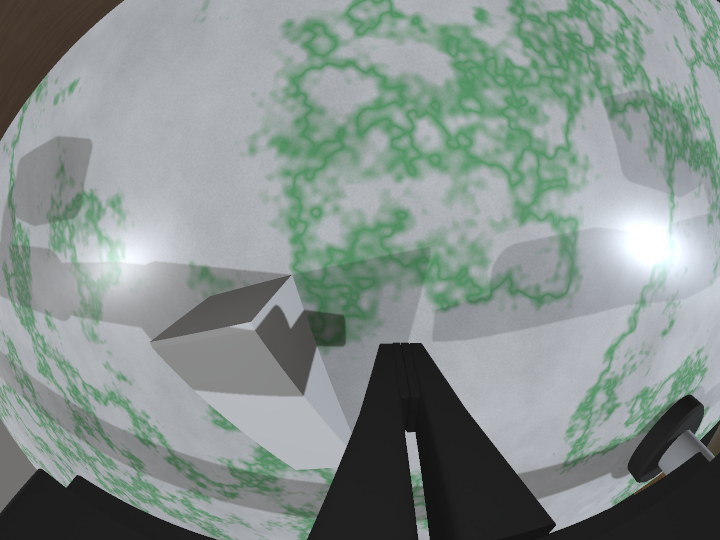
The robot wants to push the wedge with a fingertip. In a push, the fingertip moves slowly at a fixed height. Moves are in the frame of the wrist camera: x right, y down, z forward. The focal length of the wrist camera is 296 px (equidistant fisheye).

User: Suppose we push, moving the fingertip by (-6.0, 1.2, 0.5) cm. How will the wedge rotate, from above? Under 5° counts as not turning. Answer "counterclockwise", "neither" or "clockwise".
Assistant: counterclockwise
